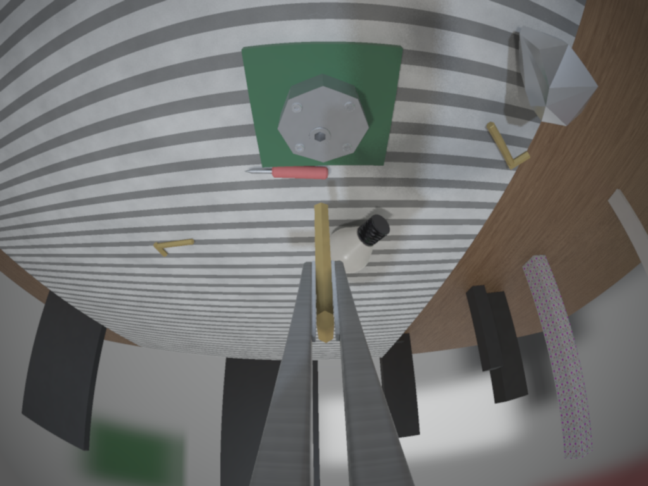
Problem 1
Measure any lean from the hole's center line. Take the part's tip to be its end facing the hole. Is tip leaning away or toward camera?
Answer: toward
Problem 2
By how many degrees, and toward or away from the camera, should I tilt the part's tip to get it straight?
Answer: 2 degrees, away from the camera.
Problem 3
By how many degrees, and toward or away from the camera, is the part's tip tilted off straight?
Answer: 2 degrees, toward the camera.
